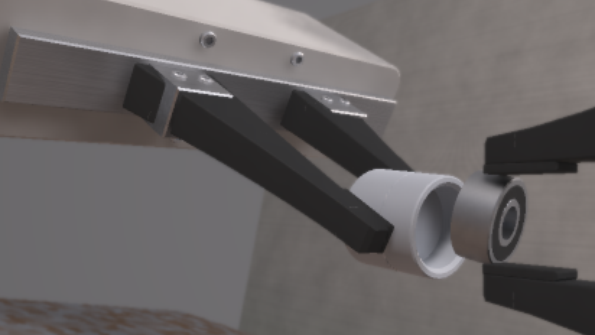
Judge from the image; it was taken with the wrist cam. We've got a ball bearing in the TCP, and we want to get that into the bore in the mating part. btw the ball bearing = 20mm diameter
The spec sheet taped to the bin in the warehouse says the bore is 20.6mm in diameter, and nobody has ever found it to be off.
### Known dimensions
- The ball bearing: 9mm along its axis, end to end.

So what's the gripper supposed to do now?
Swing the ball bearing's rear end 6° up in the image and 10° closer to the camera, pivoting on its leading end. Shift the ball bearing 4.2 mm down in the image and 8.2 mm farther from the camera. Then push it straight in.
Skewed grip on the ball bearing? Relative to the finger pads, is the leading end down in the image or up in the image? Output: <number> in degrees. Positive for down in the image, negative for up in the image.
-12
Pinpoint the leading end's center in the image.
[472, 213]
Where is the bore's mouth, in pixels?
[445, 227]
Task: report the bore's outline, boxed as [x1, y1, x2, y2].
[418, 186, 470, 269]
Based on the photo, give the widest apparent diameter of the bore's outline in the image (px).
84
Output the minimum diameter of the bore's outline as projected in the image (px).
51
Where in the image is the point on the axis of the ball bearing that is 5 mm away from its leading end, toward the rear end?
[492, 218]
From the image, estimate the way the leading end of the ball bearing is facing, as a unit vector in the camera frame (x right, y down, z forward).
[-0.86, -0.21, 0.47]
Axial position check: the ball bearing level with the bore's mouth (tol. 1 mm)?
No
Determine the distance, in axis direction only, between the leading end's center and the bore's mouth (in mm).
13.4
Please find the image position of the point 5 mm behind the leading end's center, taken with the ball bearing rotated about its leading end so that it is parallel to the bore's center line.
[491, 216]
